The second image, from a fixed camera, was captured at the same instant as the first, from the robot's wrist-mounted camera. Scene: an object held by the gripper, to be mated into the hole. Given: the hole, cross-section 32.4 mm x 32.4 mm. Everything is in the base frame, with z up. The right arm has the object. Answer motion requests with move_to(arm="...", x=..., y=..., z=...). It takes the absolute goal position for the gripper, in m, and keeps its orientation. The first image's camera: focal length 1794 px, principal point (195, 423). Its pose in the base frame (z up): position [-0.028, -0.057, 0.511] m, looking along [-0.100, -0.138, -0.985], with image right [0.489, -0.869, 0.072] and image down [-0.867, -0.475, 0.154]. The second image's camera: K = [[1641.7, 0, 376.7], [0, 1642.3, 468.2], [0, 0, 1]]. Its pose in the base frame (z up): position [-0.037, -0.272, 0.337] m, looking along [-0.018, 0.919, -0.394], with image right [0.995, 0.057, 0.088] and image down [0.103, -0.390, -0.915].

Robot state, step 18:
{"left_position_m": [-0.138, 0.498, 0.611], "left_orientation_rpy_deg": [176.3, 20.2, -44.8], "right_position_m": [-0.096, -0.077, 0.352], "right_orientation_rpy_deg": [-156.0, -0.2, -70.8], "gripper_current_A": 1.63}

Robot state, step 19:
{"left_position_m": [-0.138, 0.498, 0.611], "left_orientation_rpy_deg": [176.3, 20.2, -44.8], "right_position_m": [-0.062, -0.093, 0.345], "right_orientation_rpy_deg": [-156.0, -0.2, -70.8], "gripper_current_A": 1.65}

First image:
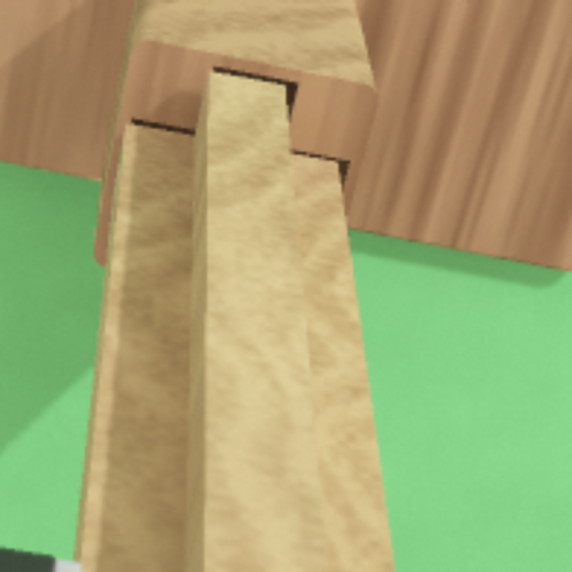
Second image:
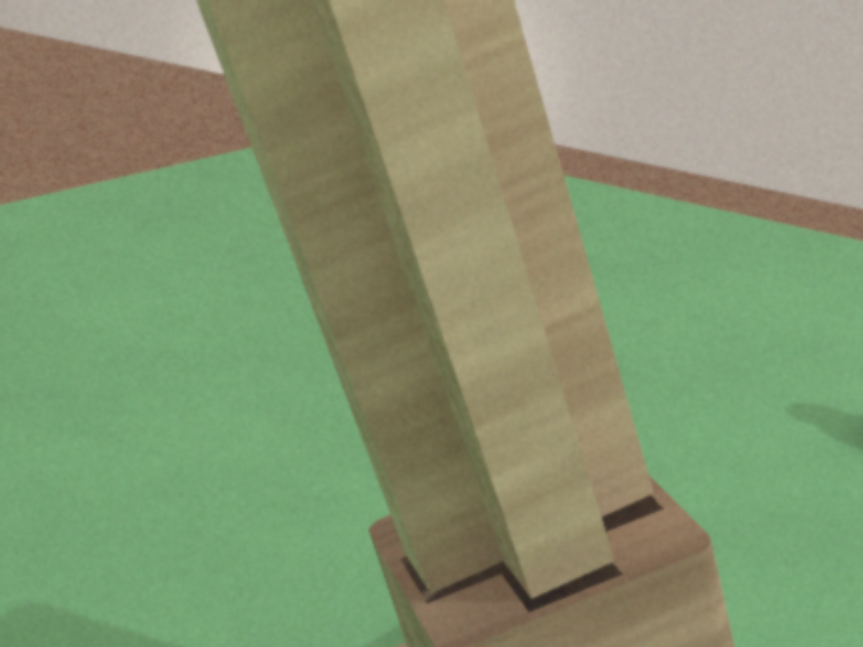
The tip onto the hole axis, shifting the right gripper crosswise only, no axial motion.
move_to(arm="right", x=-0.062, y=-0.094, z=0.345)
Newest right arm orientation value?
[-156.0, -0.2, -70.8]
